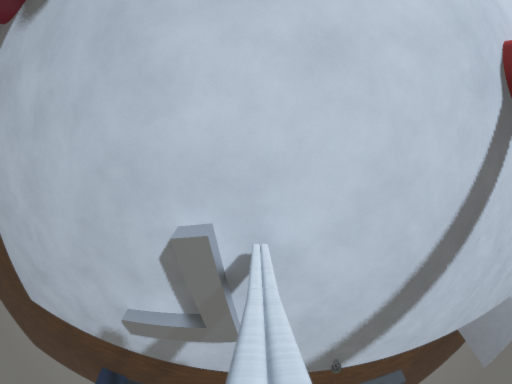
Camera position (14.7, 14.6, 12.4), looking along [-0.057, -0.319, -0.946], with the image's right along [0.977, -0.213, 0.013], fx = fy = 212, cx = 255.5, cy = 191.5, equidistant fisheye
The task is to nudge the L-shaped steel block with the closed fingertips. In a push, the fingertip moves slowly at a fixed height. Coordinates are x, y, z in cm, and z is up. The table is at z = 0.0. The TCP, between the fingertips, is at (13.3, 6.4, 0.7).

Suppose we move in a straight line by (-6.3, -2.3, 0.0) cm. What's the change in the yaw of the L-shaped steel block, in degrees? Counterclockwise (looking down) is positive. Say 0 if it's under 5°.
16

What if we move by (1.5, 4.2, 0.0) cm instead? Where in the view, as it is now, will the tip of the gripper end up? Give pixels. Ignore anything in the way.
(269, 188)
